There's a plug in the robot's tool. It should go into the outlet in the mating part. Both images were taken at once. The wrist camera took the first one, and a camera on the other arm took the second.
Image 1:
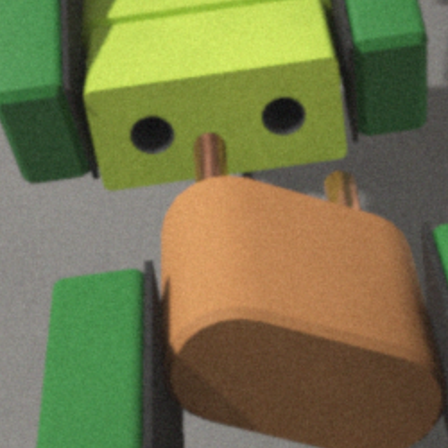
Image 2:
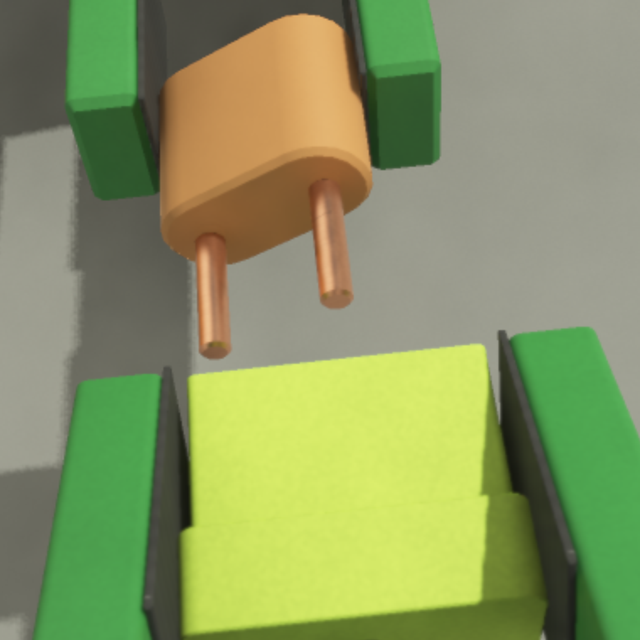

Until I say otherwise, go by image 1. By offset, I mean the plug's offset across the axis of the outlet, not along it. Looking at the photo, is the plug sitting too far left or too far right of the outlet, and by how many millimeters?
Too far right, 7.4 mm
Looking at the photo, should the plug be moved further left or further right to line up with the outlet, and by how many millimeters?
Further left, 7.4 mm
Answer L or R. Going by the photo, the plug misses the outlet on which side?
R
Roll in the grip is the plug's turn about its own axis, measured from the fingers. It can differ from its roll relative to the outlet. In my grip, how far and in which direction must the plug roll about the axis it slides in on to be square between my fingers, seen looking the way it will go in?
28° counterclockwise
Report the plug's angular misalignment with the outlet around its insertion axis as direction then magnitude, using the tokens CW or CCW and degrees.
CW 28
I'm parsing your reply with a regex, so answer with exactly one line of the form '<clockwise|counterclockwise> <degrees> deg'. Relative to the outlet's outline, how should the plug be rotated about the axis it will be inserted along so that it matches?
counterclockwise 28 deg
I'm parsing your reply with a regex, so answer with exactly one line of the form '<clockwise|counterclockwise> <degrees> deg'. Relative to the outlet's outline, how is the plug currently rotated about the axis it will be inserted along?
clockwise 28 deg
